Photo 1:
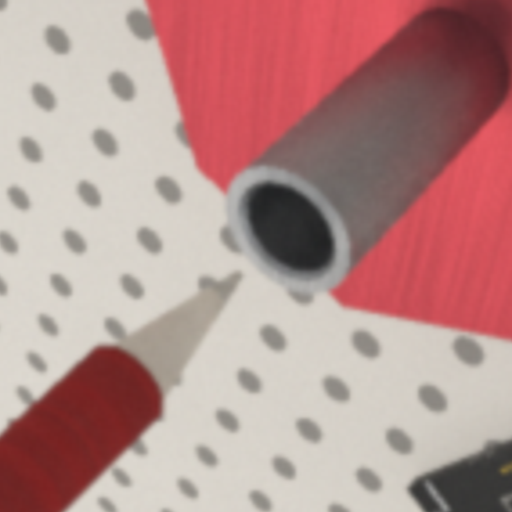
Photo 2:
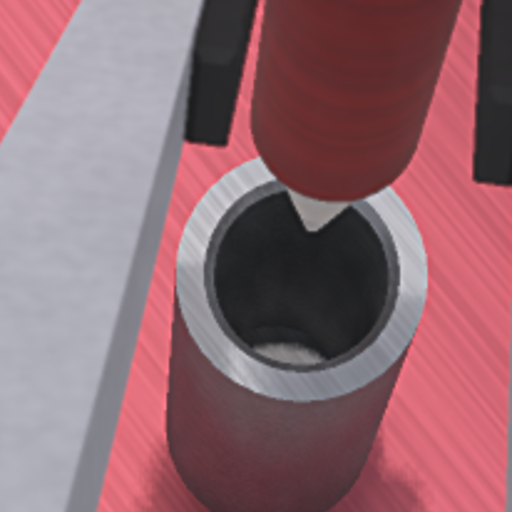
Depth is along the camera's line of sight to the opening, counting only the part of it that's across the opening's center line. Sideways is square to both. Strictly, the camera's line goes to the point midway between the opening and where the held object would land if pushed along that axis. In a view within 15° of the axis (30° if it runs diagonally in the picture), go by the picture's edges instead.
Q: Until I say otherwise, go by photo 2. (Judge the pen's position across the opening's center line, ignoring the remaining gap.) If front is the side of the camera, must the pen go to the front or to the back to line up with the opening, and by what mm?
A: To the front, 0.7 mm.

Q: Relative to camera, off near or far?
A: Far
